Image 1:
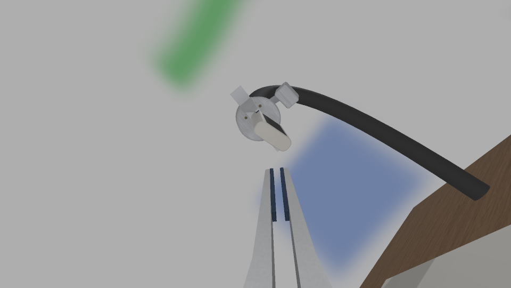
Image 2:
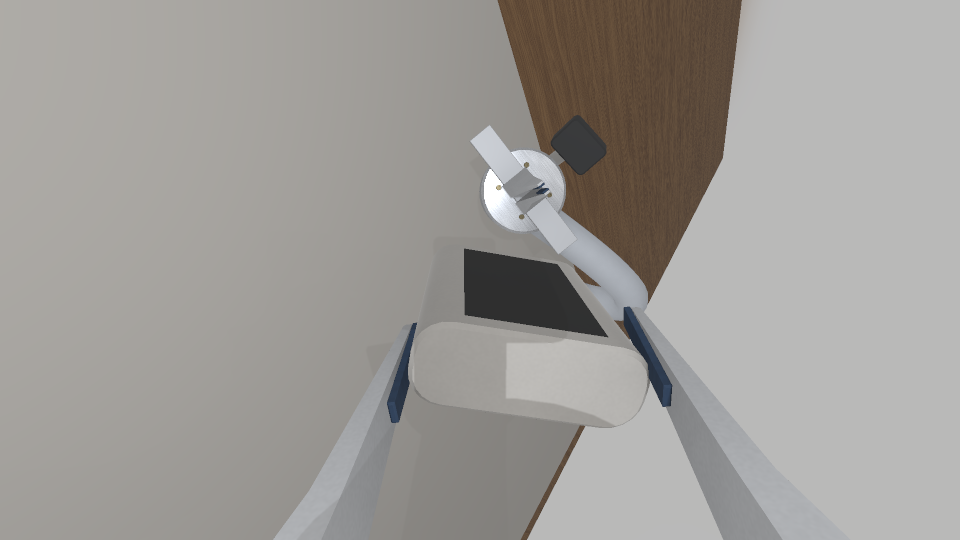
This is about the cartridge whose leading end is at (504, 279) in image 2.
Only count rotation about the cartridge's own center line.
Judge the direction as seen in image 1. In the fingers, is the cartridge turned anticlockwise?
yes
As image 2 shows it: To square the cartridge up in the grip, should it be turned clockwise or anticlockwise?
anticlockwise
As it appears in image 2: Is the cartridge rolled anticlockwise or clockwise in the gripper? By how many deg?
clockwise, 16 degrees
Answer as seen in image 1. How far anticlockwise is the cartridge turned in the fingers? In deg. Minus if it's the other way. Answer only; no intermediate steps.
16
